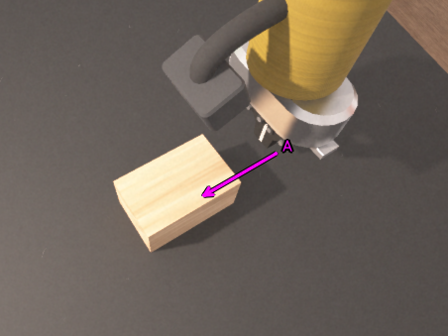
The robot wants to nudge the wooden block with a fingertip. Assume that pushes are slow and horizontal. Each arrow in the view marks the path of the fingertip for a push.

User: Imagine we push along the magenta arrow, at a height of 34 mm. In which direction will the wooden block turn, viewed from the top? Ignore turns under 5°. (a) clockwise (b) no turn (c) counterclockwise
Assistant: a

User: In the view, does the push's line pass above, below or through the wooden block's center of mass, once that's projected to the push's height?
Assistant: Below it
